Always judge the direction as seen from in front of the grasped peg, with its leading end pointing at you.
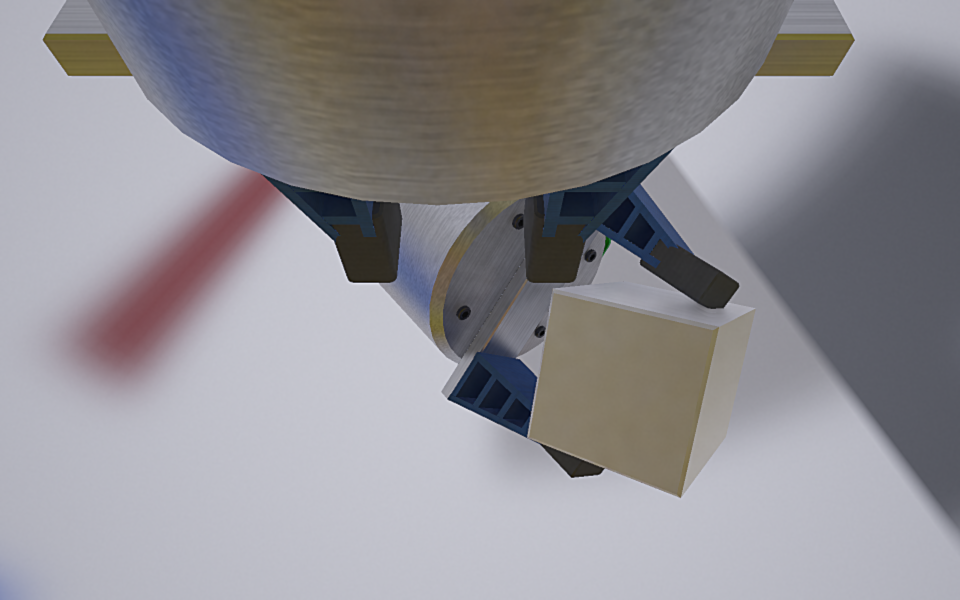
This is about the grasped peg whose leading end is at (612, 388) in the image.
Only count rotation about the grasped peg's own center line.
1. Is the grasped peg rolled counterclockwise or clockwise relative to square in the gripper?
Counterclockwise

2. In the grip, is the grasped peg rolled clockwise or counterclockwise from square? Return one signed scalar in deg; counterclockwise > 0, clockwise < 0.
22
